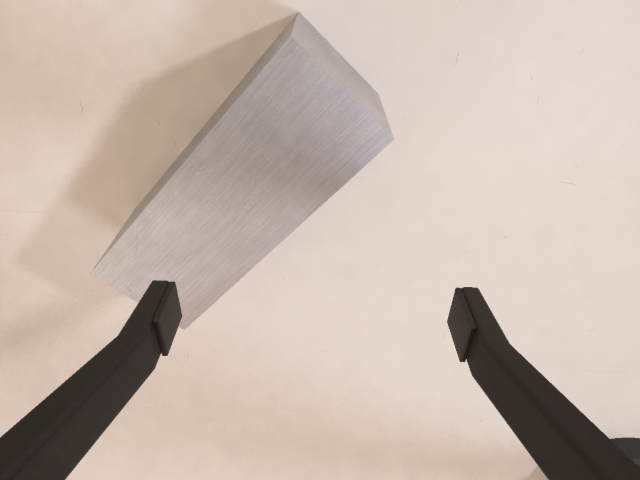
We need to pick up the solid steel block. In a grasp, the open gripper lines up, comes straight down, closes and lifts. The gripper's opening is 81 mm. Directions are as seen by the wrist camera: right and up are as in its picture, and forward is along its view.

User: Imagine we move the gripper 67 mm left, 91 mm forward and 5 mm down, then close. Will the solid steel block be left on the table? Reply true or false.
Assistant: true

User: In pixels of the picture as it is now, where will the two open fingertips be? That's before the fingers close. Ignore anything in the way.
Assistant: (102, 285) and (264, 289)

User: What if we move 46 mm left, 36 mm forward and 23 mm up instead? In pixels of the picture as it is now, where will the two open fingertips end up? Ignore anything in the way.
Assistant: (88, 225) and (302, 230)

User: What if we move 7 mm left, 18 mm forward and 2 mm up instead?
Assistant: (174, 285) and (414, 291)

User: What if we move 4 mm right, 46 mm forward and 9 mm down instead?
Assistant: (224, 307) and (426, 311)

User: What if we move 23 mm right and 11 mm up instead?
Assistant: (257, 261) and (528, 267)
